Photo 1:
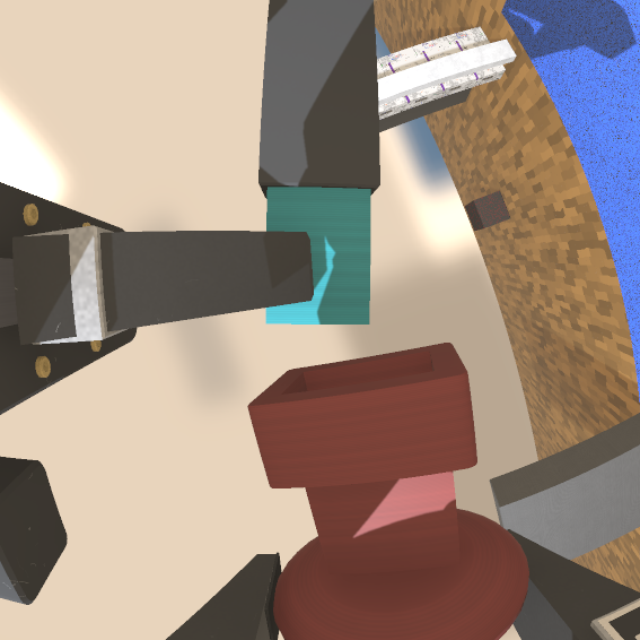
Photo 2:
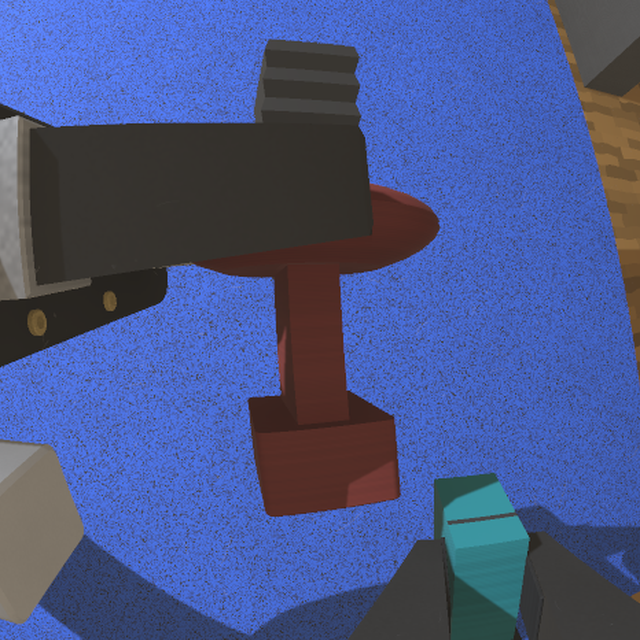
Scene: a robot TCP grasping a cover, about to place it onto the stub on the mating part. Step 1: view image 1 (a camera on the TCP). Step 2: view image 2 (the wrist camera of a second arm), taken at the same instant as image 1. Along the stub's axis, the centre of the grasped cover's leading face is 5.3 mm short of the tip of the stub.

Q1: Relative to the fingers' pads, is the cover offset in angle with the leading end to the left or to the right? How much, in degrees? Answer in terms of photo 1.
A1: 9° left

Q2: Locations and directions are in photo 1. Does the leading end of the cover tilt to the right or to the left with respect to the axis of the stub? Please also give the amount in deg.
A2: 13° left

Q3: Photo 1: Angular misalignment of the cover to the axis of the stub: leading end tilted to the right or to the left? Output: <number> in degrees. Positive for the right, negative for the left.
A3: -13

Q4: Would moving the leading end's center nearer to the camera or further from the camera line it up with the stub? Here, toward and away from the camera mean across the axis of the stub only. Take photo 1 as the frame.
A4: Further

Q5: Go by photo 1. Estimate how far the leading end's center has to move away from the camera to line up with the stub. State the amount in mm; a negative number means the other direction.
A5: 31.2

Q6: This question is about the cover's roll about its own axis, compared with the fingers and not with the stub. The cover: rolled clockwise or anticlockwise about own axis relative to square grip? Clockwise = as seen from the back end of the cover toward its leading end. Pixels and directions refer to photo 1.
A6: Anticlockwise

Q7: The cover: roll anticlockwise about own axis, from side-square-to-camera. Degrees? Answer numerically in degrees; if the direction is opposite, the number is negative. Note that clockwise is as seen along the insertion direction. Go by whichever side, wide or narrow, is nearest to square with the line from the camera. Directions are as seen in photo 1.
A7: 10

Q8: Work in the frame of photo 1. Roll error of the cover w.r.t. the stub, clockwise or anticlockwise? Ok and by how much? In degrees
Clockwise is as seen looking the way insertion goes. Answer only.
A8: 16° anticlockwise

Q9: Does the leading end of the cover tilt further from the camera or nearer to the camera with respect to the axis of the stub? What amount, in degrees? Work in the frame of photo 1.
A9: 1° further

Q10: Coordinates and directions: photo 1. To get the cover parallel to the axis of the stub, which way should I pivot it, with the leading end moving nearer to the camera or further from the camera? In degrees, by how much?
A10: 1° nearer
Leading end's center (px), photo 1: [360, 372]
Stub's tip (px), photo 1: [316, 320]
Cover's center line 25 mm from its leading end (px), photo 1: [383, 491]
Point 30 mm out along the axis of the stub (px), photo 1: [315, 431]
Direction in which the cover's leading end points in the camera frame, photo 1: [-0.21, -0.98, -0.04]
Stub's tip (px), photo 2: [477, 506]
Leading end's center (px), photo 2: [317, 478]
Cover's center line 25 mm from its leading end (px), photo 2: [307, 361]
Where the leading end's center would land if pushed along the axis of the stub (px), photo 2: [320, 498]
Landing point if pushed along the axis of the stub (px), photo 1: [361, 342]

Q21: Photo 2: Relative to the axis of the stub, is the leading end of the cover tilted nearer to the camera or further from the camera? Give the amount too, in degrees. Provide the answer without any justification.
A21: 12° nearer

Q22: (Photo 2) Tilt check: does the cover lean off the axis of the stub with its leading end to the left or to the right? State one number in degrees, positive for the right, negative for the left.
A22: 3
